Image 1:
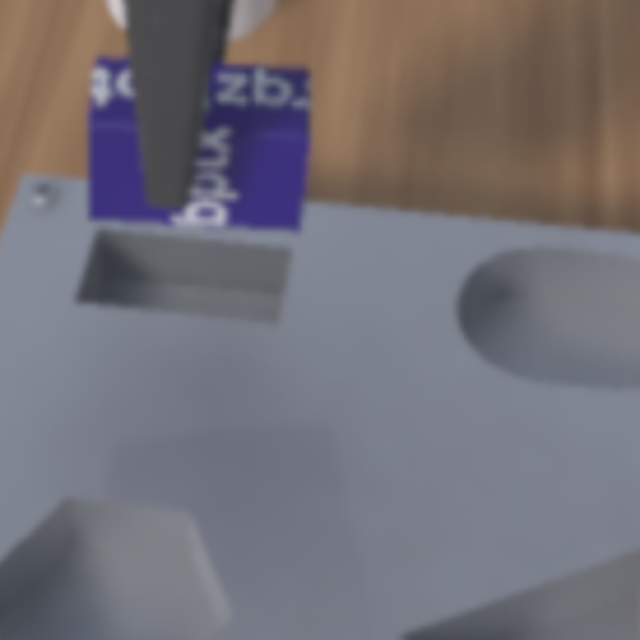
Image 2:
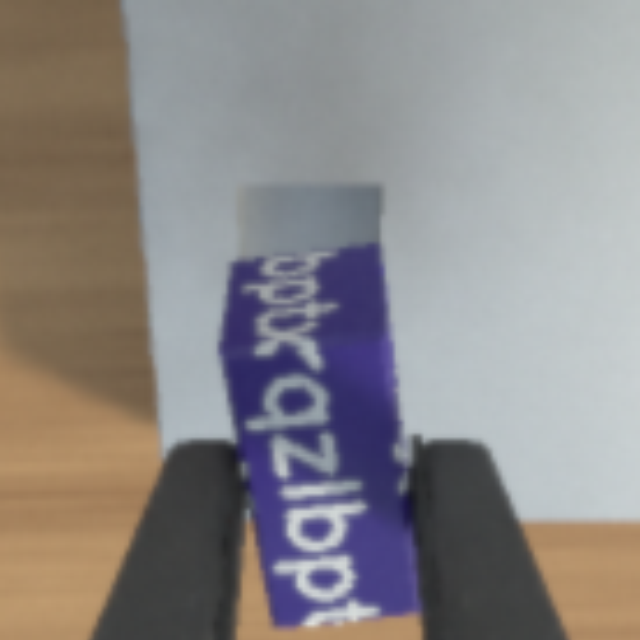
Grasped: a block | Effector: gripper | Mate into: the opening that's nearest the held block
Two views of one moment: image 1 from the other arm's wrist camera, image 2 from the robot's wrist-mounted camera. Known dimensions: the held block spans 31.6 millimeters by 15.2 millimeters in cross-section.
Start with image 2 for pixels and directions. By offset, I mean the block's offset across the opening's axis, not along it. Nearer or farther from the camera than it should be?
nearer
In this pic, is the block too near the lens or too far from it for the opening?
Too near
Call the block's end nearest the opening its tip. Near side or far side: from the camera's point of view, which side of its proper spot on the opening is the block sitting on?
Near side
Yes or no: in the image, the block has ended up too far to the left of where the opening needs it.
No
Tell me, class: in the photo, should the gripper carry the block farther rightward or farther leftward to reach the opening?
It should carry it farther leftward.
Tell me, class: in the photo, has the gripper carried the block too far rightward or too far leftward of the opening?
It has carried it too far rightward.
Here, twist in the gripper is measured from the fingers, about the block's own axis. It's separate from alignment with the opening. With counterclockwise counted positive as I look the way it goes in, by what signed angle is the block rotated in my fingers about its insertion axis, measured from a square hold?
7.6°
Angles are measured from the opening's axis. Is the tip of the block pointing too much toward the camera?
No
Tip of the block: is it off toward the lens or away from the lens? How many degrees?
Away from the lens, 4.3°
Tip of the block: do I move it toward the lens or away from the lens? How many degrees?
Toward the lens, 4.3°
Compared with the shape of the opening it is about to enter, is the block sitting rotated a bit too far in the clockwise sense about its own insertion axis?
No
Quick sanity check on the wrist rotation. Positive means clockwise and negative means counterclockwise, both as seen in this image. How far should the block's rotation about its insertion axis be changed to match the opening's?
7.6°
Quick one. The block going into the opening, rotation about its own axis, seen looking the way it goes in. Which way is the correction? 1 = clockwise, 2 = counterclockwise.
1
